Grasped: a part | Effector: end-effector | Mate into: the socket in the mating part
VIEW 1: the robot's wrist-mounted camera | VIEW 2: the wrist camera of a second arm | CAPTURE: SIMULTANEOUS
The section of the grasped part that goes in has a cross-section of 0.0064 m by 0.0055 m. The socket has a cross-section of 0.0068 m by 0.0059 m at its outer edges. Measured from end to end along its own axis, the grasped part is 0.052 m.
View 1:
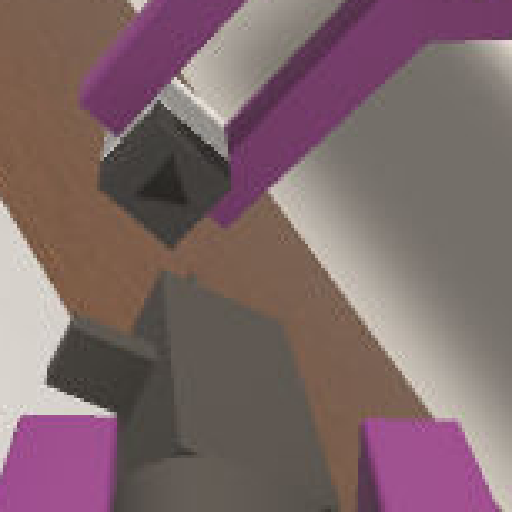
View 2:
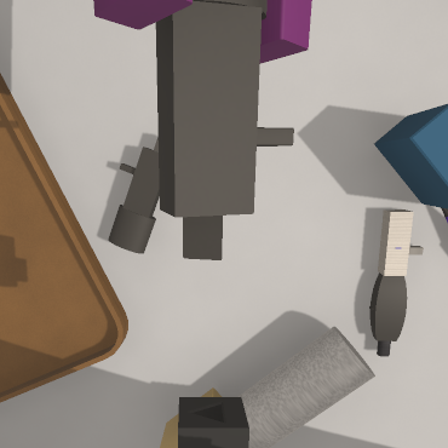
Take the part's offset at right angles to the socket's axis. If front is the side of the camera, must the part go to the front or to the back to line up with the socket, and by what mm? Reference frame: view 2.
To the back, 2.5 mm.
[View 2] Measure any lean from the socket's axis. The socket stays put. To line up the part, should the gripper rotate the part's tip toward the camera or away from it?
Rotate the tip 4° toward the camera.
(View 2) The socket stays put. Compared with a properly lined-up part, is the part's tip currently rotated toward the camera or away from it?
The tip is rotated 4° away from the camera.
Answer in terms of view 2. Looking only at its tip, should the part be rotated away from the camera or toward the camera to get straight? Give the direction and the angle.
Toward the camera, 4°
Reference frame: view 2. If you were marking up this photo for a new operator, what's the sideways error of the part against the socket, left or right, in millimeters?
Left, 1.6 mm
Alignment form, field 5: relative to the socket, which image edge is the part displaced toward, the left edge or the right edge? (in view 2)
Left edge
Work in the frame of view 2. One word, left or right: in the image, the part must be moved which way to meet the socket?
right
